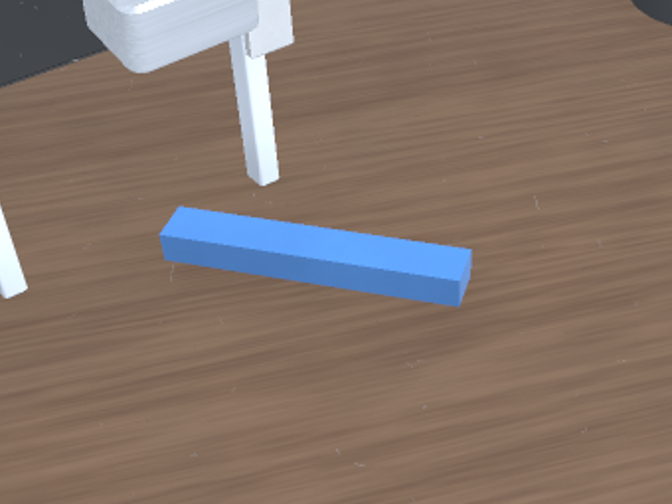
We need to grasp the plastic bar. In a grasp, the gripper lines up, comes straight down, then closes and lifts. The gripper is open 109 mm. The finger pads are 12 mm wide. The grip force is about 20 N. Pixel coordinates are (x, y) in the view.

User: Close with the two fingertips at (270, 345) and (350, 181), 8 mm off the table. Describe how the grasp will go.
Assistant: It's held firmly, and lifts cleanly.
